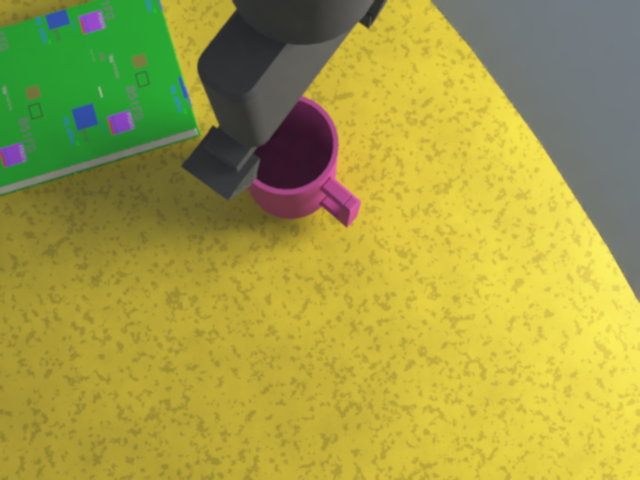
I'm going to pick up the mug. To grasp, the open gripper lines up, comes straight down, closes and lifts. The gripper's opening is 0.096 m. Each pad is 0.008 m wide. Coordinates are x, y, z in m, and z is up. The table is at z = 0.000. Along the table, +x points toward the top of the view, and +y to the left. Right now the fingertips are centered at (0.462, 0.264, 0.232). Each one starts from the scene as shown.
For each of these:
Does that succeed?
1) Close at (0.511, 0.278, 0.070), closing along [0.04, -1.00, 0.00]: No
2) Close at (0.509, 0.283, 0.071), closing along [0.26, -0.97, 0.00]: No
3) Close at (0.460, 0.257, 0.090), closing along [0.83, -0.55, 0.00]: No
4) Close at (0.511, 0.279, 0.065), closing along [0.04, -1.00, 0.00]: No
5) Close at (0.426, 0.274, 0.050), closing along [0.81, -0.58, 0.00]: No
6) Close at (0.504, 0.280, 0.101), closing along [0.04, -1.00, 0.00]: No
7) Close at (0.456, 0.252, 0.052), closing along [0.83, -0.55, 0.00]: Yes
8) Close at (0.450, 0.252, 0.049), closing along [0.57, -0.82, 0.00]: Yes
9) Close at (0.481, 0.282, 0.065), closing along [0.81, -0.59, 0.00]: Yes
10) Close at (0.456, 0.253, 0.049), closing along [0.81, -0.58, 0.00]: Yes
